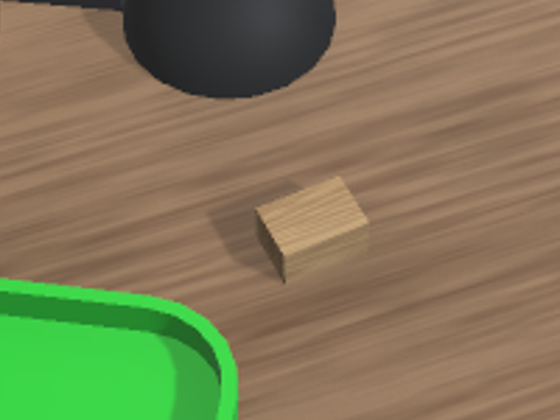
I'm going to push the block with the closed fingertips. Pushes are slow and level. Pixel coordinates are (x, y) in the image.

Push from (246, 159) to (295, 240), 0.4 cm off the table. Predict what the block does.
It slides, and turns counterclockwise by about 55° (seen from above).
